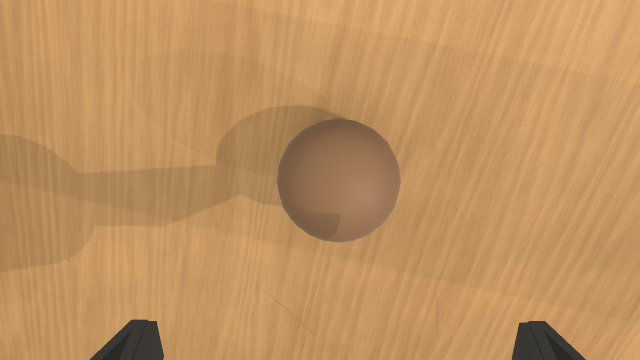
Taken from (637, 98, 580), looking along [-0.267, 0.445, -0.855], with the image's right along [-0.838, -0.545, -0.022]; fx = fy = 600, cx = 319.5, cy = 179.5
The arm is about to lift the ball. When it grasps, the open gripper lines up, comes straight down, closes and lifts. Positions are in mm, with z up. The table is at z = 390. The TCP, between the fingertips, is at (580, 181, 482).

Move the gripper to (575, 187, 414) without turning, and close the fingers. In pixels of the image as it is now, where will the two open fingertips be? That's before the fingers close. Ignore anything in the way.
(221, 201) and (463, 201)

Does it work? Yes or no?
Yes

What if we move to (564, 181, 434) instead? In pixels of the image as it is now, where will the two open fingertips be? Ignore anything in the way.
(248, 241) and (513, 241)
